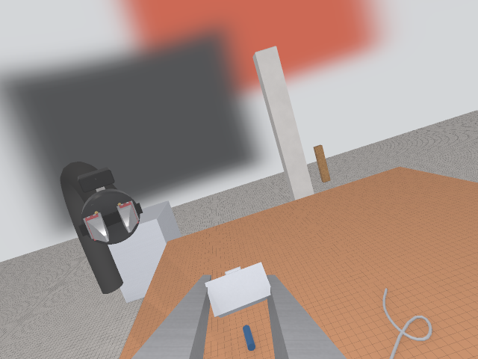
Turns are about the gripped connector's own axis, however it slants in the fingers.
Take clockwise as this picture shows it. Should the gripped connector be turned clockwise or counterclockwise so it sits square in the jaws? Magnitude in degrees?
Clockwise, 19.7°
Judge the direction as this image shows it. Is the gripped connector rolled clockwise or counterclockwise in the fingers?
Counterclockwise
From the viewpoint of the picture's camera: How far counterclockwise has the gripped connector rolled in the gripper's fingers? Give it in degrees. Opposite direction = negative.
19.7
